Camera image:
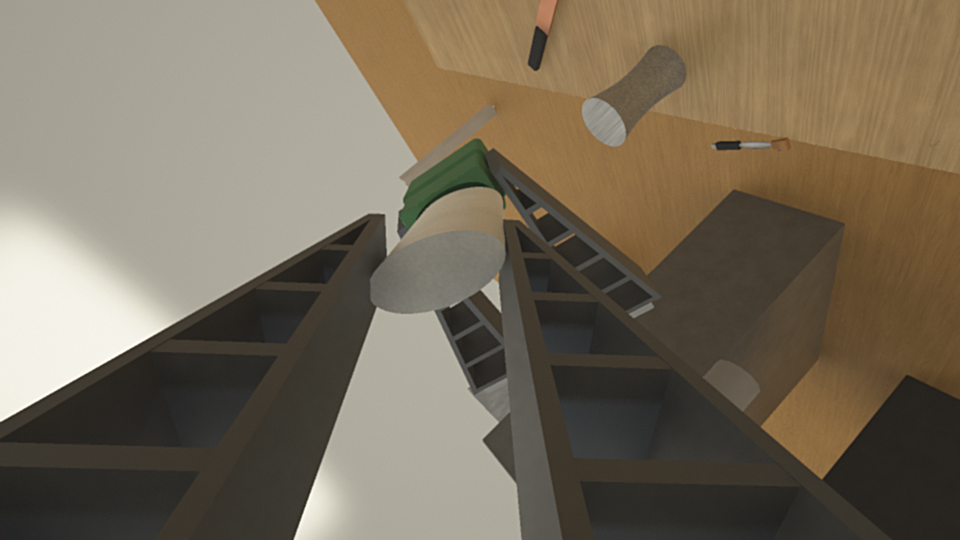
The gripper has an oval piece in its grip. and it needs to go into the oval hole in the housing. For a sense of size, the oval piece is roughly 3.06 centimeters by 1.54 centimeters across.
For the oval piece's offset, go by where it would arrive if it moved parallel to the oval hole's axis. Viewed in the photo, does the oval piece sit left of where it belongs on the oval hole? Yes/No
No

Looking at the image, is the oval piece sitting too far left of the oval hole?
No

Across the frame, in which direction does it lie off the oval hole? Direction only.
right

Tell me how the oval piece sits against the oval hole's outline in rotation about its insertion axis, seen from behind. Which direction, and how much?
Clockwise, 10.9 degrees

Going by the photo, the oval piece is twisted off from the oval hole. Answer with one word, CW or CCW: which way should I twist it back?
CCW

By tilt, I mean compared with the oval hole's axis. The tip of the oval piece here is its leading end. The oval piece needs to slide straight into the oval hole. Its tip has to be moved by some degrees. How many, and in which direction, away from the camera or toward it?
7.6 degrees, toward the camera.

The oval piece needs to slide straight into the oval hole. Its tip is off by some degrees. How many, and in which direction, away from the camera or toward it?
7.6 degrees, away from the camera.

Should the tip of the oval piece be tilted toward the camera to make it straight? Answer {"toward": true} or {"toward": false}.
{"toward": true}

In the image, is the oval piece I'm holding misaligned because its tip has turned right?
Yes

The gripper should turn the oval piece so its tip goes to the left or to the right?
So the tip goes to the left.

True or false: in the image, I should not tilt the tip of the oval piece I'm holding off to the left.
False

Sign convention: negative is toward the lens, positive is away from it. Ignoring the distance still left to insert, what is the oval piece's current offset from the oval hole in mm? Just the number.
-2

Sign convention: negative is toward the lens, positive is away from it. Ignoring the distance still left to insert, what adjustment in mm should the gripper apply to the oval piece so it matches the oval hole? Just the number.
2

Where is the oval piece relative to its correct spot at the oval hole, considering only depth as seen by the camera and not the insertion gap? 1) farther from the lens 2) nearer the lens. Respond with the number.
2

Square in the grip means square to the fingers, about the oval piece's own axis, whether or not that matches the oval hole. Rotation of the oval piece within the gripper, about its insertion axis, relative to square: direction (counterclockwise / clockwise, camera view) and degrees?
counterclockwise, 25.3°

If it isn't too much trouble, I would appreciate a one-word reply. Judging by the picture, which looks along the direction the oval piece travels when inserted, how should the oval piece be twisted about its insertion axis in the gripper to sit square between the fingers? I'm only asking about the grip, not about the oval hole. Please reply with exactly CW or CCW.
CW

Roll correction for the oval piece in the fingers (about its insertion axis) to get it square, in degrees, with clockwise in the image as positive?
25.3°
